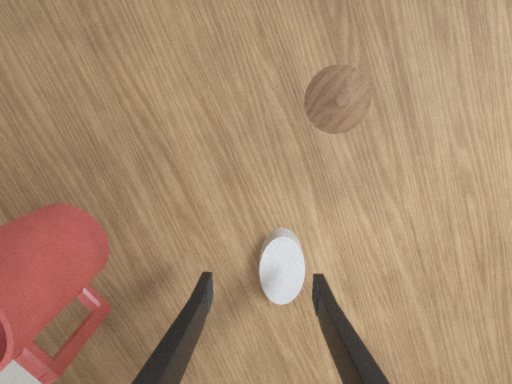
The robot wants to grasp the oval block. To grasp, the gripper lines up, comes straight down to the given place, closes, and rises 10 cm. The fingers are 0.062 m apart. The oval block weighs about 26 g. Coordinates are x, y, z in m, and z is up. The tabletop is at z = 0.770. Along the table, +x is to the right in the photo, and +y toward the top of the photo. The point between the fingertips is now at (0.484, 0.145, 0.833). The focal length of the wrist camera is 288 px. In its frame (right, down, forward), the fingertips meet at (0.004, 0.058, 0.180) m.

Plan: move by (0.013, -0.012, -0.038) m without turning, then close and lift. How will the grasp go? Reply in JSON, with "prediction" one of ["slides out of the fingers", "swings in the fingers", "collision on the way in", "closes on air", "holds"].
{"prediction": "closes on air"}

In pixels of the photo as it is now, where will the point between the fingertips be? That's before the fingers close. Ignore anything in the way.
(279, 269)

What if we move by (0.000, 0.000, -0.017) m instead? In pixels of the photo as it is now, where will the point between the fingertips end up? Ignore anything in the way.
(262, 270)

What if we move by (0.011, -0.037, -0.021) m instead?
(277, 312)

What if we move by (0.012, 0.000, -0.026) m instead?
(279, 263)

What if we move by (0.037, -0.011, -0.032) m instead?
(313, 273)

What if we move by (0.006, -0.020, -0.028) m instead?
(270, 285)

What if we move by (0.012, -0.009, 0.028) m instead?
(283, 330)

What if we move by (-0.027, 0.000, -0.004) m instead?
(219, 280)

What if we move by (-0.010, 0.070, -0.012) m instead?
(246, 170)
